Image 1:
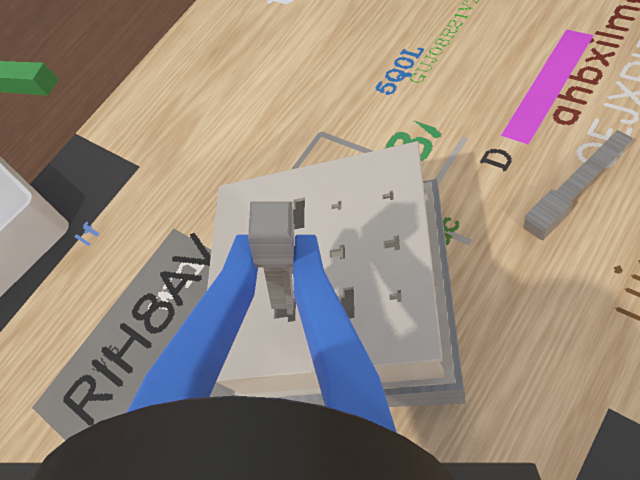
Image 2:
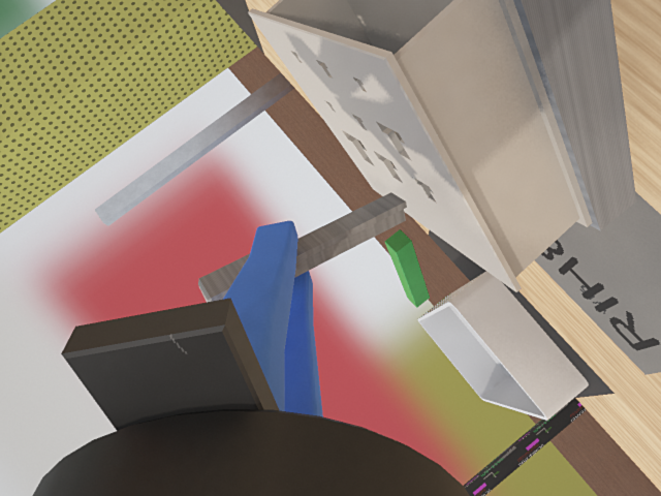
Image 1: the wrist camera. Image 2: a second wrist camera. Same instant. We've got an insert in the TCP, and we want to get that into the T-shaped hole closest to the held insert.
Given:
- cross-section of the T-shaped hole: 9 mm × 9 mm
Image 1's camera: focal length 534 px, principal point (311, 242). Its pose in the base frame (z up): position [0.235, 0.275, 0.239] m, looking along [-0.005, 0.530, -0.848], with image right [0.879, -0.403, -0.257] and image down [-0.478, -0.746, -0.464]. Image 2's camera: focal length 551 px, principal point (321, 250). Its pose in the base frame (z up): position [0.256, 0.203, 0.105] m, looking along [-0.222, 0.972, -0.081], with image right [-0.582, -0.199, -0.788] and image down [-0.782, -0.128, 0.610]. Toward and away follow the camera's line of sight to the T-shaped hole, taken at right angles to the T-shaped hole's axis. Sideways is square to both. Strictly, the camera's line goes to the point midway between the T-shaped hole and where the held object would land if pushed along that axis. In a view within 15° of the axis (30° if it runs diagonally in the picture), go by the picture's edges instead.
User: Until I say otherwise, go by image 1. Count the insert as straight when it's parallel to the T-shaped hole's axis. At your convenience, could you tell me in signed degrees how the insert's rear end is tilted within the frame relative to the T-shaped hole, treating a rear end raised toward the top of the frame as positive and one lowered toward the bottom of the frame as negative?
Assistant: +13°
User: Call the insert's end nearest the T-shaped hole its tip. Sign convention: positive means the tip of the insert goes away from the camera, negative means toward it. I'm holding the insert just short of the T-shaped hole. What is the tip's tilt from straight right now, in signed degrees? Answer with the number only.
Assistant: 17
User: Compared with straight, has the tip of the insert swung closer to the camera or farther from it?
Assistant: farther
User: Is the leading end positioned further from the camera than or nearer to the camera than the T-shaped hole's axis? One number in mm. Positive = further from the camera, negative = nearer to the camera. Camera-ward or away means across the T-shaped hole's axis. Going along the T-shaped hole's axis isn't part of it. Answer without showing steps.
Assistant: -4
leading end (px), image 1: (282, 304)
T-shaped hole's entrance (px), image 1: (284, 311)
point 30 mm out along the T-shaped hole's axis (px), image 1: (250, 281)
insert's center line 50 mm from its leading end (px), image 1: (274, 244)
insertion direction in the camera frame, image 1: [0.36, 0.45, 0.82]
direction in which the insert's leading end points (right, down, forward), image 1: [0.00, 0.45, 0.89]
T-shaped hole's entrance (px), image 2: (426, 191)
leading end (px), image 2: (400, 207)
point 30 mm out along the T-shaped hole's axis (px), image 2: (357, 255)
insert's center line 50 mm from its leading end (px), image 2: (257, 280)
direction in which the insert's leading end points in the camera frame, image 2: [0.86, -0.44, 0.26]
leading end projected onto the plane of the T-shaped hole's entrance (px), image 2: (424, 185)
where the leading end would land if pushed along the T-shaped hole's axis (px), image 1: (293, 313)
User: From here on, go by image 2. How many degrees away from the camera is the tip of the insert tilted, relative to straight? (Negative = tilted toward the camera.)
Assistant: 15°
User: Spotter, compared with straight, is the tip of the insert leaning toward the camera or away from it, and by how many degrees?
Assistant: Away from the camera, 15°
